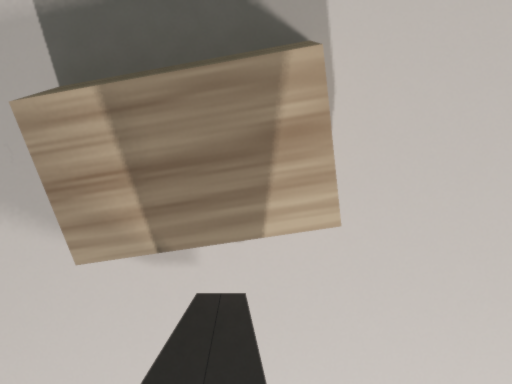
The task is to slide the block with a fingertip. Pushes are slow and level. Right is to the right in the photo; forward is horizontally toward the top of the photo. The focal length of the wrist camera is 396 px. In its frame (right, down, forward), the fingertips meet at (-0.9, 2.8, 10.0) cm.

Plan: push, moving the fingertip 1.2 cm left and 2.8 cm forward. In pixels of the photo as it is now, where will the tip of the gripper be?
(163, 201)

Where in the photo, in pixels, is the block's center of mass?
(192, 152)

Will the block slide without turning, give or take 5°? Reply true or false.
false

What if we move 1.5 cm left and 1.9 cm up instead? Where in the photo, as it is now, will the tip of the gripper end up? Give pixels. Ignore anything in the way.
(144, 362)
